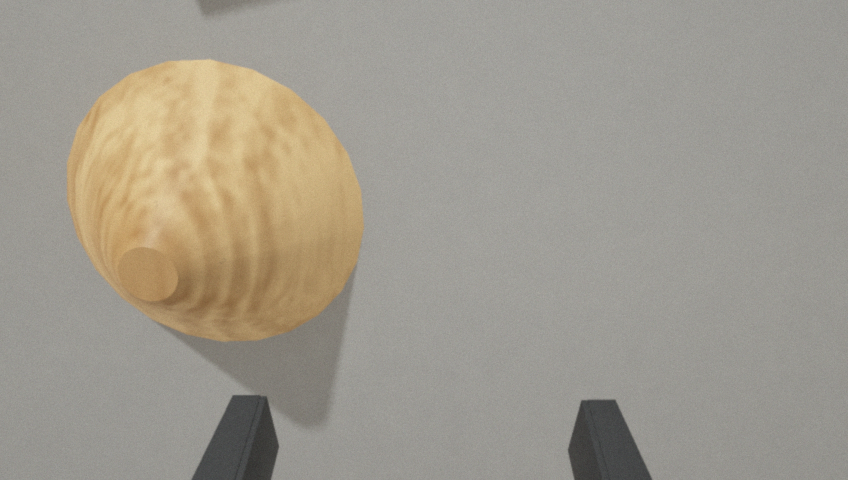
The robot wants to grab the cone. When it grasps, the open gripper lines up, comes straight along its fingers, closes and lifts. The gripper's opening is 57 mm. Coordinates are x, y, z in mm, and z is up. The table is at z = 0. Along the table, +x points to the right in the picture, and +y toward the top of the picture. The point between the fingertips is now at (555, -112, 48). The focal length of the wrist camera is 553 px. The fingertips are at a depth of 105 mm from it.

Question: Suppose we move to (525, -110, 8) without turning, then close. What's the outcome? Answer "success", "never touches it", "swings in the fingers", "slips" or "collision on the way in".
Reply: collision on the way in

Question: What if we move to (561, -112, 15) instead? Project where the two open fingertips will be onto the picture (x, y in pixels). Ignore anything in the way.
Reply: (333, 331) and (565, 334)

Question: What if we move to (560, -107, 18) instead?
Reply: (325, 318) and (564, 321)

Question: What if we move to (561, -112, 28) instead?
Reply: (324, 361) and (579, 365)

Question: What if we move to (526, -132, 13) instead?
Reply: (205, 392) and (422, 394)
